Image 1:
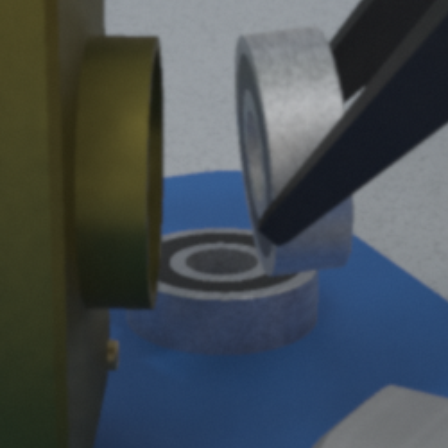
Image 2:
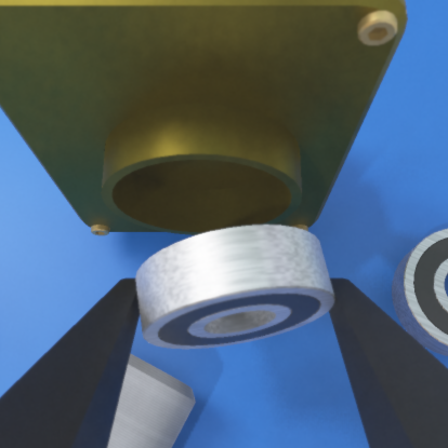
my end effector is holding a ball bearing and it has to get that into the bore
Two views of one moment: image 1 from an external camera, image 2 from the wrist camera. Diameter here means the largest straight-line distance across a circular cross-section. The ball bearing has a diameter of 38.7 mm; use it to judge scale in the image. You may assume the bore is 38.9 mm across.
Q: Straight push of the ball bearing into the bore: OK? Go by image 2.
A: No. Tilt the ball bearing's rear end 10° to the left and 5° further from the camera, pivoting on its leading end. Move the ball bearing 5.8 mm to the left and 1.2 mm further from the camera. Then guide it straight in.

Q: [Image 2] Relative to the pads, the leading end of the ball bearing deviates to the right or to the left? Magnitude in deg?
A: left, 10°
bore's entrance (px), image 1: (155, 173)
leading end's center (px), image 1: (254, 156)
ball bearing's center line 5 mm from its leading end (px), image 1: (285, 152)
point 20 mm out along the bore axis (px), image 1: (283, 174)
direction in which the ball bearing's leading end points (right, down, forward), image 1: [-0.99, 0.12, -0.01]
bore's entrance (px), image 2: (202, 202)
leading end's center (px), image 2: (229, 267)
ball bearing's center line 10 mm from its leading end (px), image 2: (238, 313)
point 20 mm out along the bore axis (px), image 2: (201, 290)
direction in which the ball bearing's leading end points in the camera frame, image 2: [-0.18, -0.91, 0.38]
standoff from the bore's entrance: 15.4 mm
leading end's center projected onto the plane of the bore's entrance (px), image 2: (229, 200)
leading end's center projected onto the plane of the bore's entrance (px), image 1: (158, 155)
